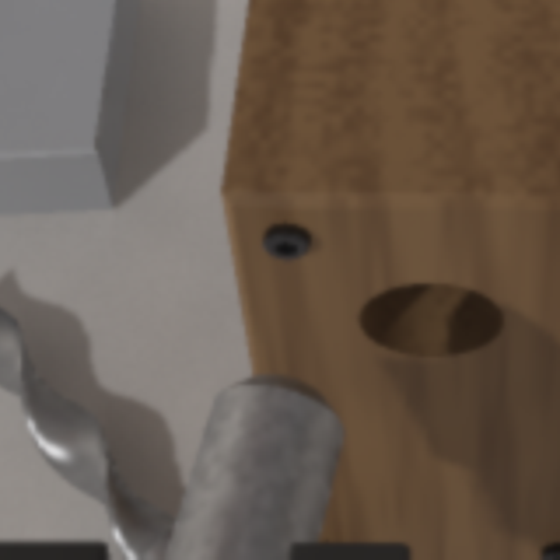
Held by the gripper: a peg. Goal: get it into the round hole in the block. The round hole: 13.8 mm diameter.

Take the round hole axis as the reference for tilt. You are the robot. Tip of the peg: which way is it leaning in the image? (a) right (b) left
a
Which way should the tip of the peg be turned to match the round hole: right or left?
Left
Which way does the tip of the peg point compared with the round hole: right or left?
Right
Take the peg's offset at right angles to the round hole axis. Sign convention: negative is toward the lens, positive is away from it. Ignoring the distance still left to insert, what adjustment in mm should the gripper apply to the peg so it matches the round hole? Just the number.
15.7
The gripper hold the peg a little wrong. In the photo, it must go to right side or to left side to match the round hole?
Right side
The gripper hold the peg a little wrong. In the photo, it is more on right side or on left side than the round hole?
Left side
